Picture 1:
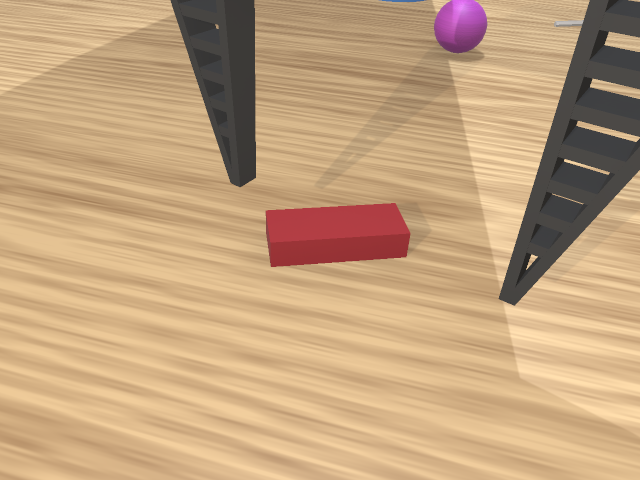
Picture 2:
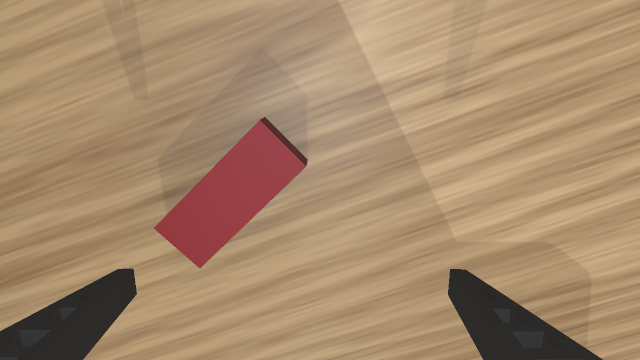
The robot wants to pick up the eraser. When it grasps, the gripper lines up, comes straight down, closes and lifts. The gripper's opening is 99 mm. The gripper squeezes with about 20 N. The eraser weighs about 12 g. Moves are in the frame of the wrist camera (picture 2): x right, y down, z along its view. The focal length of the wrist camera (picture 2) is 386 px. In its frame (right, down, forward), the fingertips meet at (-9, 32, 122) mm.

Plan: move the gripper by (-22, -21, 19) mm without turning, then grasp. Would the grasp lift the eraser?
Yes.
